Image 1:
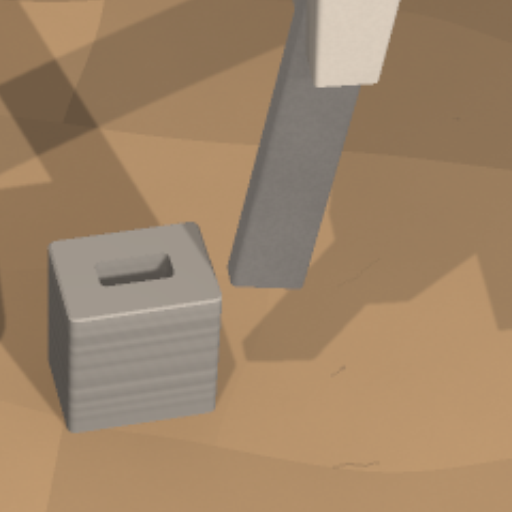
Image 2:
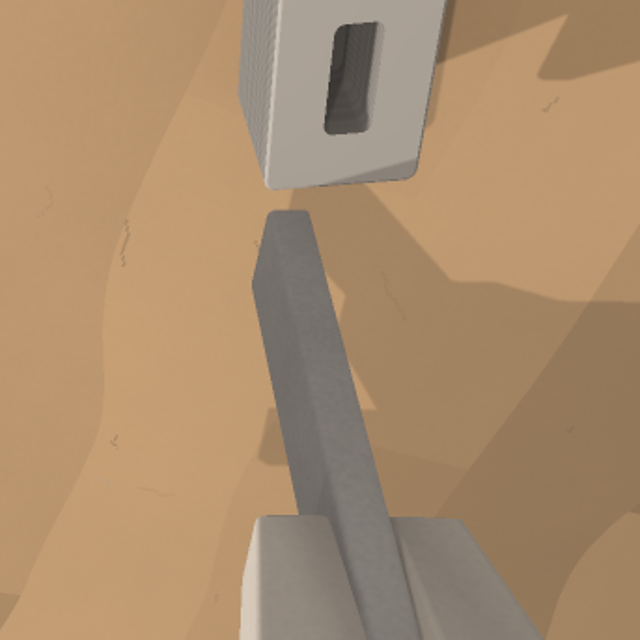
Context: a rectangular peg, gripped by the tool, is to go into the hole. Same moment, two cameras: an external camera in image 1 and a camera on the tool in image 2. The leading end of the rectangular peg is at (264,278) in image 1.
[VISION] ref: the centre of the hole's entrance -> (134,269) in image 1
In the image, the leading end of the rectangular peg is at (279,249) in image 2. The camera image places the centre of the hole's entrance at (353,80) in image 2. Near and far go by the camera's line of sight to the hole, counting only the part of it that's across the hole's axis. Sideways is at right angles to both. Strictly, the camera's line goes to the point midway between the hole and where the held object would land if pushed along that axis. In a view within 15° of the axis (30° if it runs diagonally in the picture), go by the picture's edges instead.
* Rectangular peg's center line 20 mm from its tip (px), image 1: (289,187)
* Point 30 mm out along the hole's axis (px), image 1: (139,136)
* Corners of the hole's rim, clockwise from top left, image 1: (93,262), (167,252), (175,276), (101,287)
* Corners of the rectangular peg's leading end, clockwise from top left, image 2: (270,210), (306,210), (287,285), (253,285)
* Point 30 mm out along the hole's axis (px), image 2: (409,197)
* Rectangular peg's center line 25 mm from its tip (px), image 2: (310,381)
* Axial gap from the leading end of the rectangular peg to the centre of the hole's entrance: 1.1 mm
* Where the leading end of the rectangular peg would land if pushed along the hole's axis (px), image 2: (278,245)
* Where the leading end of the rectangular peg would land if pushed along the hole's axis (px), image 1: (264,282)
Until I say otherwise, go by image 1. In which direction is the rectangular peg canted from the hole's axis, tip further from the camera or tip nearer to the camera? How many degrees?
3 degrees nearer
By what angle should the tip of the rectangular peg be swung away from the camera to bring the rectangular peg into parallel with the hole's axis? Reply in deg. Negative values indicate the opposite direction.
3
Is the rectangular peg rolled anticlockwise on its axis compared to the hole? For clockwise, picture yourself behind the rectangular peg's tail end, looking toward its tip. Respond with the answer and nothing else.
No
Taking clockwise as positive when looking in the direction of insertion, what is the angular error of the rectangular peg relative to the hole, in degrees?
6°
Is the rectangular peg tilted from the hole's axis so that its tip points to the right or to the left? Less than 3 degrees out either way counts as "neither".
Left
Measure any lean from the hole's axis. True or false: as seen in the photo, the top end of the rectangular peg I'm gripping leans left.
False
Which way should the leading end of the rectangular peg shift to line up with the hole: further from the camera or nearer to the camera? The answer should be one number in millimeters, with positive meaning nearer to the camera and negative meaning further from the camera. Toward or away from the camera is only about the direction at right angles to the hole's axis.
-1.3
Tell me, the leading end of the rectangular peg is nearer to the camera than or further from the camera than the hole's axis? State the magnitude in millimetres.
1.3 mm nearer
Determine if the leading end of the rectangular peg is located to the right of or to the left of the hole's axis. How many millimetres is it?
21.4 mm right
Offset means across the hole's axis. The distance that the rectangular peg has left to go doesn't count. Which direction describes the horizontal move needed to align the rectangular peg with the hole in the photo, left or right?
Left
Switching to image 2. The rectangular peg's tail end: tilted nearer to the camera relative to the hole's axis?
No
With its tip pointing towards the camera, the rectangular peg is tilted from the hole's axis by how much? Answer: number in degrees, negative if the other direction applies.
8
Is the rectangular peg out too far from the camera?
Yes
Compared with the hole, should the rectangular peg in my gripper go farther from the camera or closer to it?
It should go closer to the camera.
